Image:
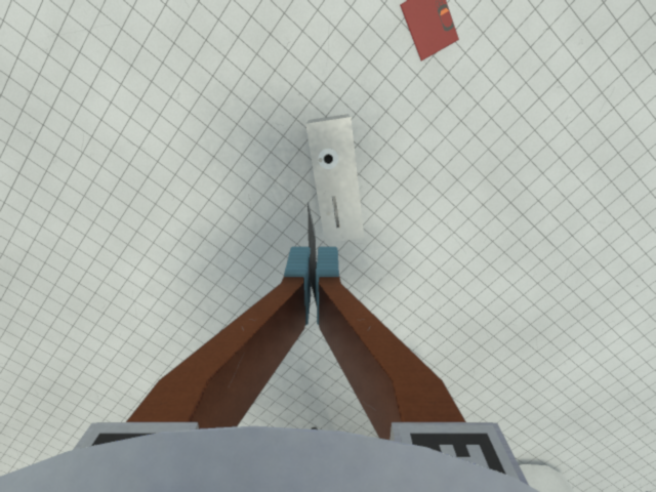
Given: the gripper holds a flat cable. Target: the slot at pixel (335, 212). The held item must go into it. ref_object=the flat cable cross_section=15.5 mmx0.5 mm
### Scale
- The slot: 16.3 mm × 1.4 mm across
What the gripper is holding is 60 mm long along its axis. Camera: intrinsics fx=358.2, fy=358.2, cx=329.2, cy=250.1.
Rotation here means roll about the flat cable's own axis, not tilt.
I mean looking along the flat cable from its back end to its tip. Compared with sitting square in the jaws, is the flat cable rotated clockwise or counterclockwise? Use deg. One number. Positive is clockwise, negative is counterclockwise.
-10.1
